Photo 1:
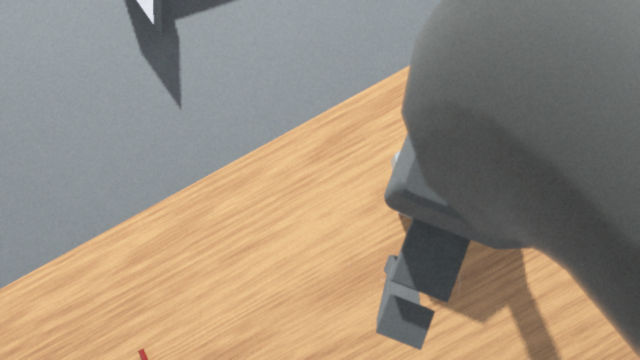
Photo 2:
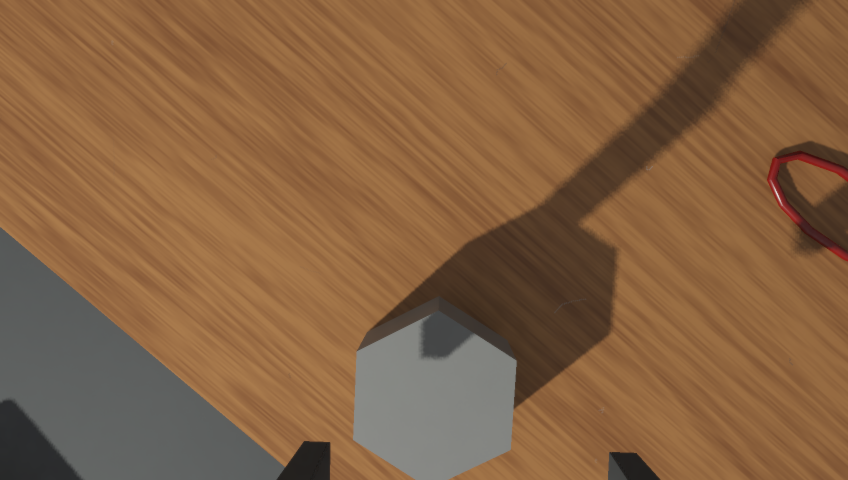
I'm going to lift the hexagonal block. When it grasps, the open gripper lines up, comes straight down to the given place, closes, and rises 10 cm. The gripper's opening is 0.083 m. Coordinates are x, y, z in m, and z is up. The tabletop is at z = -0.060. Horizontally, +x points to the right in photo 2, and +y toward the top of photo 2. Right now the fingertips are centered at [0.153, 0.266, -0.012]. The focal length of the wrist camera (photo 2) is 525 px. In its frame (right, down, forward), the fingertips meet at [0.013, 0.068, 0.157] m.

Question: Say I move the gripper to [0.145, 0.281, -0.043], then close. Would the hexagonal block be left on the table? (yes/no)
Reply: no
